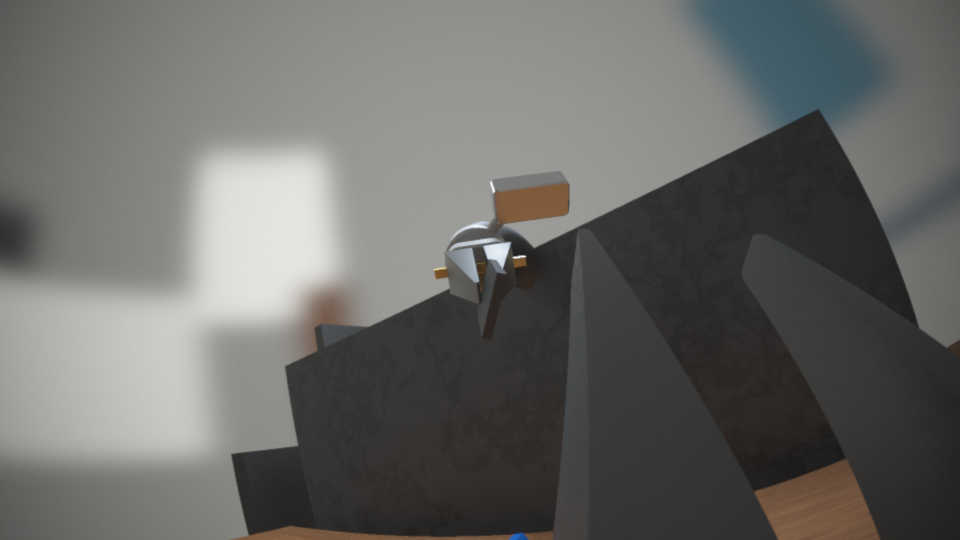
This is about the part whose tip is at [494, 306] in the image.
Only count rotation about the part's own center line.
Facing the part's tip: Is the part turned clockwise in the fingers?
yes
